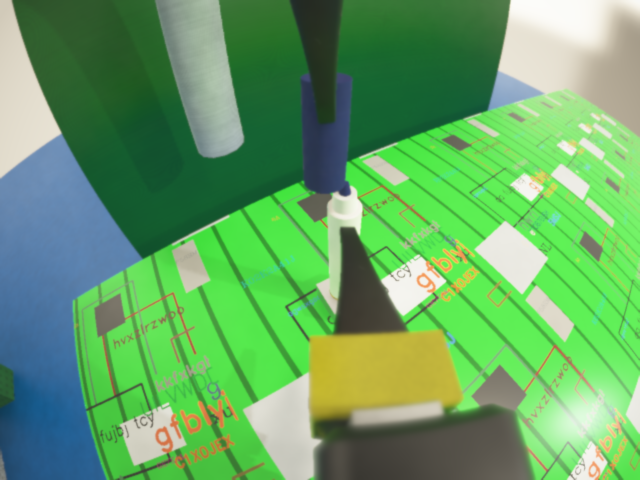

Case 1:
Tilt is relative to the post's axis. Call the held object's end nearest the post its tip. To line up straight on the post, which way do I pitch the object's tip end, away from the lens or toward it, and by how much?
Away from the lens, 4°
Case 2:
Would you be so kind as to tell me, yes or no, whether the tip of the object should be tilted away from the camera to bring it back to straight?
Yes
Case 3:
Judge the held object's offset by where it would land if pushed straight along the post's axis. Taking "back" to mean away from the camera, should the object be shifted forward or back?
back
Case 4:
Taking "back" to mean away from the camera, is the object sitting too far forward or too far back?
too far forward
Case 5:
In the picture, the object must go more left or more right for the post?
More right
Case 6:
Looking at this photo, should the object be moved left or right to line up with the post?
It should be moved right.
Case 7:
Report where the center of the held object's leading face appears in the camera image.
(324, 181)
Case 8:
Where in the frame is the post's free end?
(345, 182)
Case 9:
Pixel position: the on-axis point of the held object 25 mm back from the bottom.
(325, 130)
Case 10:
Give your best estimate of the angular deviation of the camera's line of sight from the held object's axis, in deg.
55°
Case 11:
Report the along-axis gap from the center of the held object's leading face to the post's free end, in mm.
11.3 mm
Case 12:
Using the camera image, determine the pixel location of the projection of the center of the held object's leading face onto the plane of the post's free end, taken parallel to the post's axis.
(325, 200)
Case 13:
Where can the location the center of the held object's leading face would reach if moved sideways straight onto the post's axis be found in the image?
(345, 164)
